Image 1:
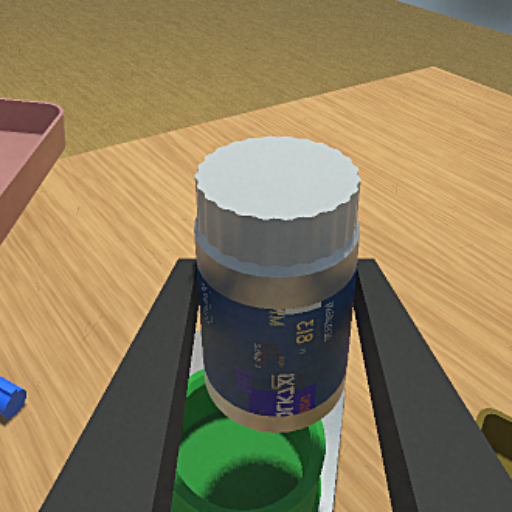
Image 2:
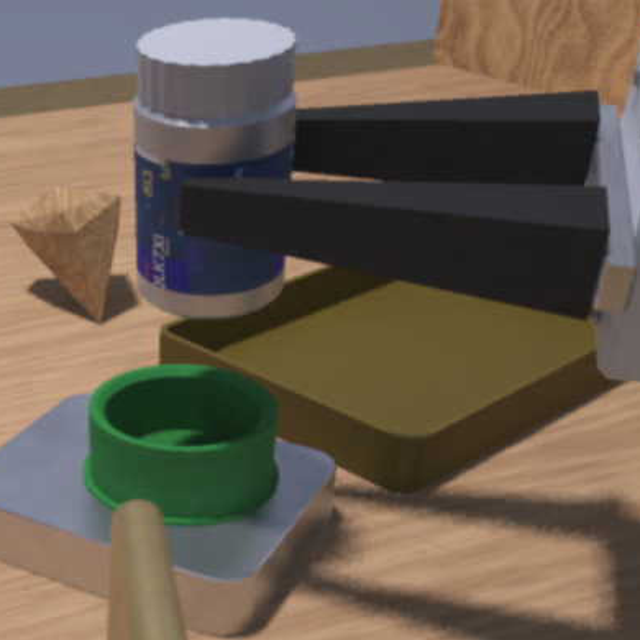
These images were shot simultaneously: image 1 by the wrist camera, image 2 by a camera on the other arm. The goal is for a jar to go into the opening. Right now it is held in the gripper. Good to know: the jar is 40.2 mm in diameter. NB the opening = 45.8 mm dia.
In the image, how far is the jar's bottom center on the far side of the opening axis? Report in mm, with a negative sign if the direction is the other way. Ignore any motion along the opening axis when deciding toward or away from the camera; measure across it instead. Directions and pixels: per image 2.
5.4

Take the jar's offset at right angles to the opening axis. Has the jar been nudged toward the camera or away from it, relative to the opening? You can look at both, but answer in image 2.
Away from it

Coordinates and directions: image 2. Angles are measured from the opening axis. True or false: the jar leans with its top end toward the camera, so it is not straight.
True

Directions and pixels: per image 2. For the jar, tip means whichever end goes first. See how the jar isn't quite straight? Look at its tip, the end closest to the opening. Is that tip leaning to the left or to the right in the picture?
Right

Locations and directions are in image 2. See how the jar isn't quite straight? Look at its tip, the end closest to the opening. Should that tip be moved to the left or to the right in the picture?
Left
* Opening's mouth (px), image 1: (241, 431)
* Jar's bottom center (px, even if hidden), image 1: (274, 372)
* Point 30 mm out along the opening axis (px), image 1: (251, 366)
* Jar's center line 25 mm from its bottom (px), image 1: (275, 306)
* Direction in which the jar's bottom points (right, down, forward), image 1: [0.00, 0.89, 0.45]
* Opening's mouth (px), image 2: (182, 404)
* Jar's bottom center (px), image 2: (209, 287)
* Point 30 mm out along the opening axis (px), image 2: (186, 307)
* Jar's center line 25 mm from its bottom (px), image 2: (211, 202)
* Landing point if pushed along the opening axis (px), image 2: (203, 396)
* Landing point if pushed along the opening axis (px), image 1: (262, 446)
